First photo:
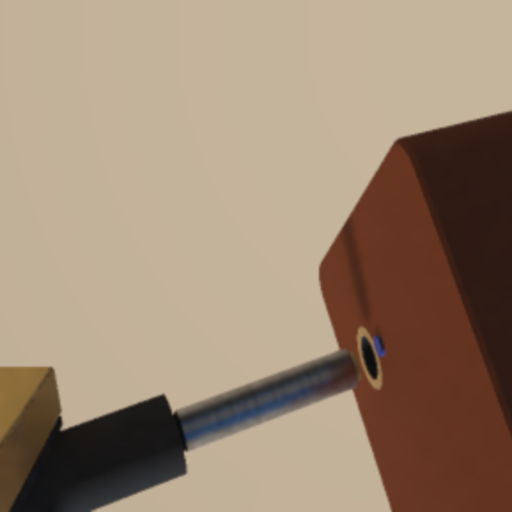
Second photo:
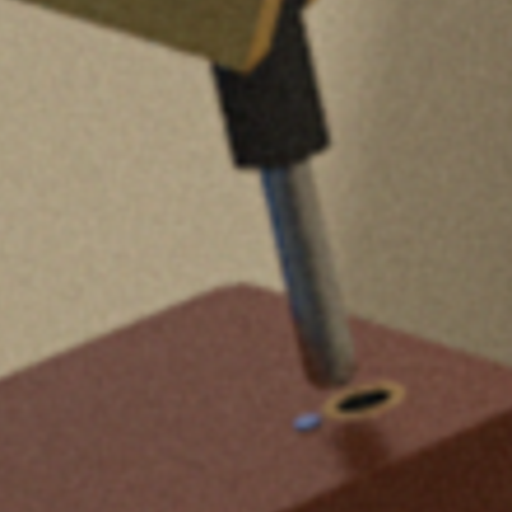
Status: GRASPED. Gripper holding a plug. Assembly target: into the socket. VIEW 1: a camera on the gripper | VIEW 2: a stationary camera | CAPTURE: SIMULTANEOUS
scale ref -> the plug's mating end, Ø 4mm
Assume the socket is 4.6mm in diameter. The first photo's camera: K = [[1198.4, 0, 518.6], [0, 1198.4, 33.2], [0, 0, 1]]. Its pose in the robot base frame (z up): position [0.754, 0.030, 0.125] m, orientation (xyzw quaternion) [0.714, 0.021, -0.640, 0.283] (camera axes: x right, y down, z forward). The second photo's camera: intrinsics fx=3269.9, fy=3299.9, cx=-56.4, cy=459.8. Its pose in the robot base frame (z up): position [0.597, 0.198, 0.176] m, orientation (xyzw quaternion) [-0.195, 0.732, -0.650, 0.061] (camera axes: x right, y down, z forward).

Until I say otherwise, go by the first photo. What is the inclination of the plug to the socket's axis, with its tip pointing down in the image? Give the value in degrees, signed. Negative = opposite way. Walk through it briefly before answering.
Tip at (355, 365)
20 mm back along its center line: (153, 441)
If it were straight, that would be at (151, 433)
The difference has a component of 8.8 px down in the image
At about 11.2 px/mm, that's 8.8 / 11.2 = 0.8 mm
Its back end leans asin(0.8 / 20) = 2° that way, so its tip points up in the image
Answer: -2

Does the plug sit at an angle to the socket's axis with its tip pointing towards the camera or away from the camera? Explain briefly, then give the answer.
Tip at (355, 365)
20 mm back along its center line: (153, 441)
If it were straight, that would be at (151, 433)
The difference has a component of 0.8 px away from the camera
At about 1.24 px/mm, that's 0.8 / 1.24 = 0.6 mm
Its back end leans asin(0.6 / 20) = 2° that way, so its tip points towards the camera
Answer: towards

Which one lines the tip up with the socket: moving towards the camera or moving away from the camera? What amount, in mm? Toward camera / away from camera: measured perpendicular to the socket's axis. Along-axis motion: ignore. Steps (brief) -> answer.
The first photo: tip at (355, 365), socket at (369, 357)
The second photo: tip at (333, 383), socket at (364, 401)
Let g be the gap along the axis, d the offset away from the first photo's camera, and s the offset downward in the first photo
s ≈ 0.3 mm
In the first photo it looks 1.5 mm out along the axis: 0.96 g + 0.28 d = 1.5
In the second photo it looks -1.9 mm across the axis (right is positive): 0.95 d - 0.31 s = -1.9
Solving: g = 2.1 mm, d = -1.9 mm
Answer: away, 1.9 mm

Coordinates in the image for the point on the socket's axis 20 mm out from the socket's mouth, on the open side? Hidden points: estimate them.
(171, 422)

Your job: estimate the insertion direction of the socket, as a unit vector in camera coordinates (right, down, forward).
[0.88, -0.18, 0.45]

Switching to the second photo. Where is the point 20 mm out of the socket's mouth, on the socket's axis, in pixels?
(303, 152)

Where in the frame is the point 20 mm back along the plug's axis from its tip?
(276, 129)

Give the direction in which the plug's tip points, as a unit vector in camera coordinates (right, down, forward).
[0.25, 0.93, 0.28]

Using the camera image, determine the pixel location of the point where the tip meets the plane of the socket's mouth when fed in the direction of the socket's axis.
(339, 408)

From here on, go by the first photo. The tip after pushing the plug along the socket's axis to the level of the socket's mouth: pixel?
(375, 359)
